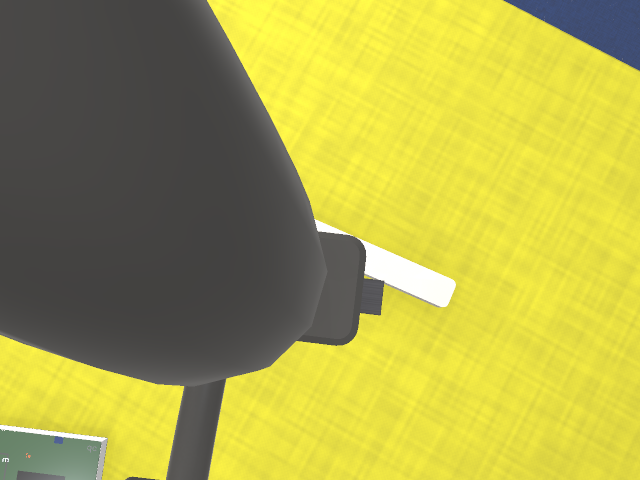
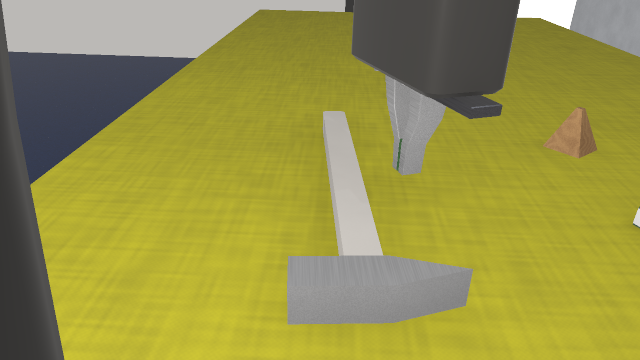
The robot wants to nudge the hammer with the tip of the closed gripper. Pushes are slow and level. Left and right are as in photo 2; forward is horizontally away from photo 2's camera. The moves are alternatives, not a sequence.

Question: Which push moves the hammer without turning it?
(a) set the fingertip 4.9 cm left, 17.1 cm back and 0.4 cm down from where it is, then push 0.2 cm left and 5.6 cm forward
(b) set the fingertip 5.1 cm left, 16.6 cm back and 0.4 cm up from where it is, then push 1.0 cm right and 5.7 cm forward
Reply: (b)

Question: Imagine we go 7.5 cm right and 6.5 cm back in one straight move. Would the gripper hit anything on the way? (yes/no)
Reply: no

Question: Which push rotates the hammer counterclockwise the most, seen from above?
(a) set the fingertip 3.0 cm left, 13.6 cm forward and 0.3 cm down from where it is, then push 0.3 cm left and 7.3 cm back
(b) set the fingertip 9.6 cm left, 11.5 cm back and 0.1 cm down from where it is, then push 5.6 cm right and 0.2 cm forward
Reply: (b)

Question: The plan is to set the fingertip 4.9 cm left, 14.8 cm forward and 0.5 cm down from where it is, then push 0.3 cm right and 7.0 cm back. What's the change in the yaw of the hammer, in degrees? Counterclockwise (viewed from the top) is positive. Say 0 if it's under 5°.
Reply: 0

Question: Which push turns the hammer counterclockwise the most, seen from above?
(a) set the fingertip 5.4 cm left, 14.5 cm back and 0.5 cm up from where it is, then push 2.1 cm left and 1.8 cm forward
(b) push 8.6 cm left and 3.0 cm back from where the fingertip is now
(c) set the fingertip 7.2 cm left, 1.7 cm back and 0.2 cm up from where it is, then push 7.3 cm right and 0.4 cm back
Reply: (b)

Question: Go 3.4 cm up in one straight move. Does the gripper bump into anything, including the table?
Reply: No.
